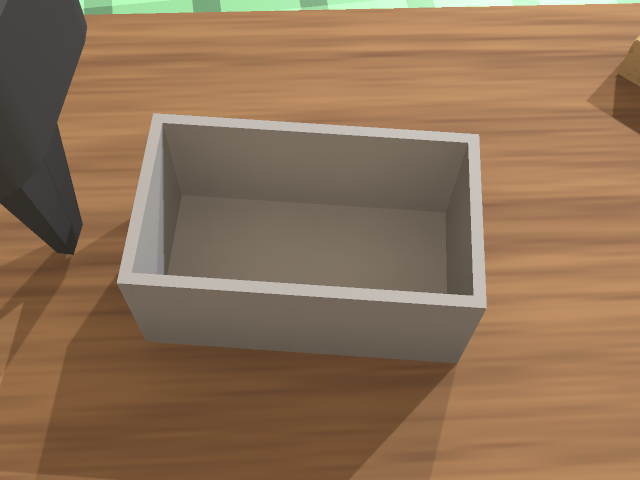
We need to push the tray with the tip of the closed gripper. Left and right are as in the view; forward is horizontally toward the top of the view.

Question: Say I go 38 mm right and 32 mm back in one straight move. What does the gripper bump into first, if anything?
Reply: The tray
